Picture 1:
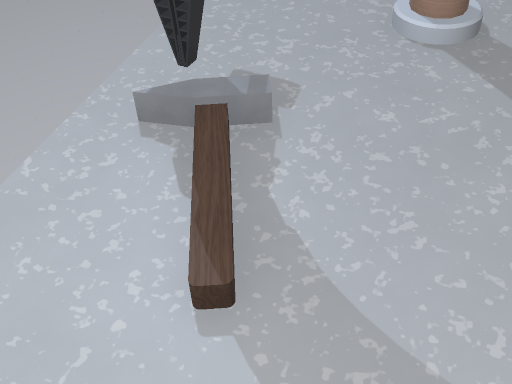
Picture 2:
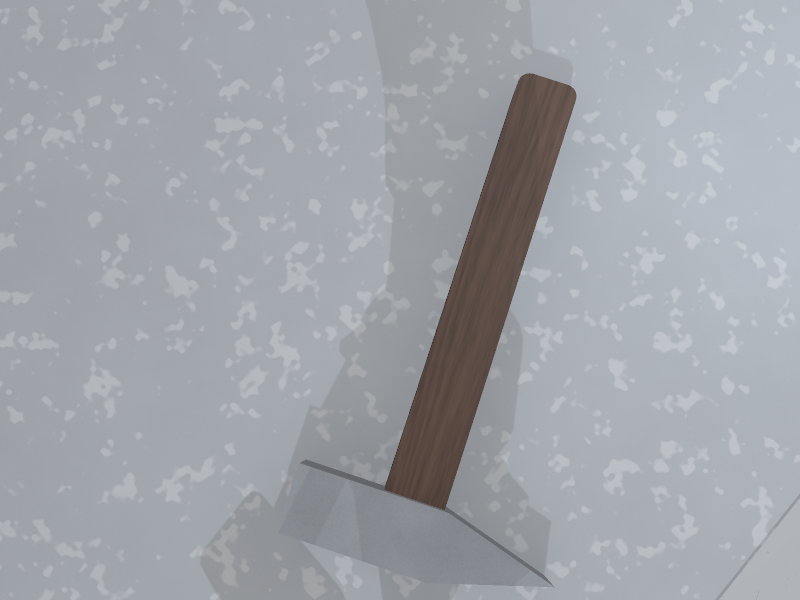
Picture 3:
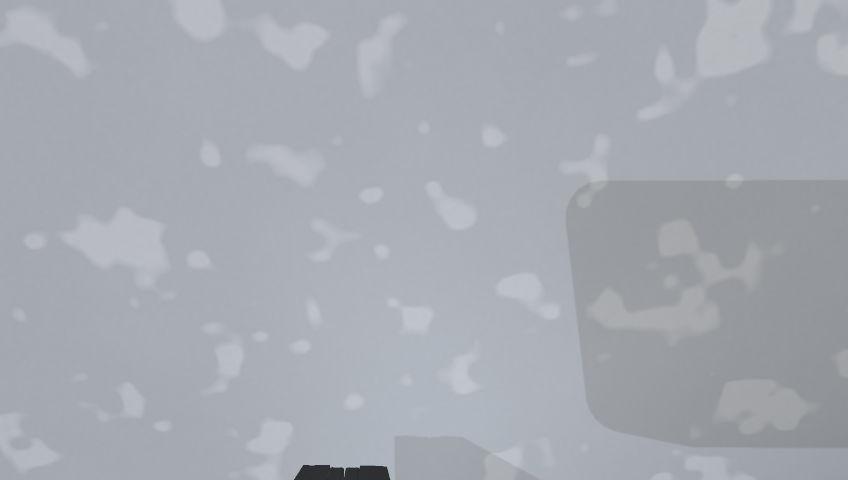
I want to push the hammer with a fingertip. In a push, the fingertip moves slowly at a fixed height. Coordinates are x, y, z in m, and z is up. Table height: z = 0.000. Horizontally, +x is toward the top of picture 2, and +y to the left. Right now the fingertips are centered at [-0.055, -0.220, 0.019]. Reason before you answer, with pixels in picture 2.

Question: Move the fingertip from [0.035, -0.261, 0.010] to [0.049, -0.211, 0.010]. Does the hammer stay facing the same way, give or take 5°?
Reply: Center of mass: [403, 504]
Path: [502, 474] to [387, 441]
Looking along the push, its line passes 0.024 m right of the center of mass.
Pushing on the right turns it counterclockwise.
Answer: No
